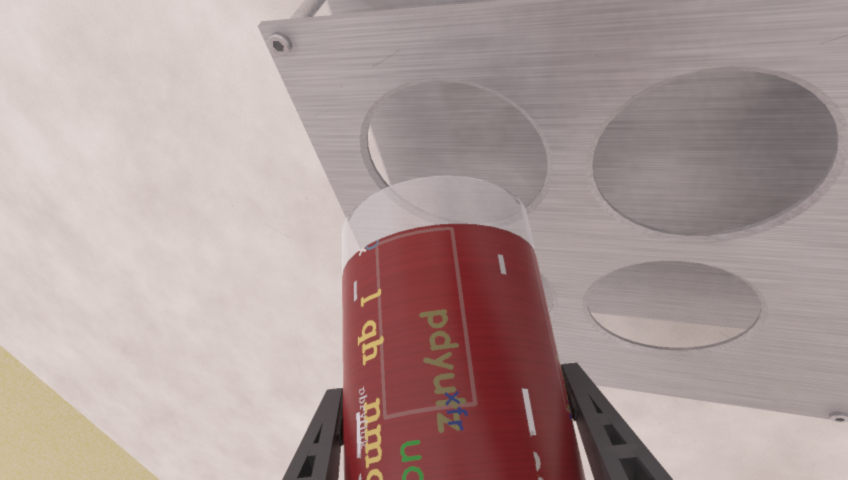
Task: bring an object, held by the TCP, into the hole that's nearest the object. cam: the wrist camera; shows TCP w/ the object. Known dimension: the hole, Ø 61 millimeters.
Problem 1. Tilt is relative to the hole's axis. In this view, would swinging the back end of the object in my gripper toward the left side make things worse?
No

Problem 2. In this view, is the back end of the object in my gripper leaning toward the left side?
No

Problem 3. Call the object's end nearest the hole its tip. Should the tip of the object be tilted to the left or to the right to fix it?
The tip should be tilted to the right.

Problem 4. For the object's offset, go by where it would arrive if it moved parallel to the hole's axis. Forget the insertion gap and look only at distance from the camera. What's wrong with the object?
Too far from the camera.

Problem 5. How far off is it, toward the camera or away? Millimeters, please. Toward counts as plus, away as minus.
-3.3 mm

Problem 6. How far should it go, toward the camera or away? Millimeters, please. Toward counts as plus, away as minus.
+3.3 mm

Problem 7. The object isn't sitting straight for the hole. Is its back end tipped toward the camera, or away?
Away

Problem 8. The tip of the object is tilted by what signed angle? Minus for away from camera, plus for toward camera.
+5.1°

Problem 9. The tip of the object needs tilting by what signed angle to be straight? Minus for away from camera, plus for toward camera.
-5.1°
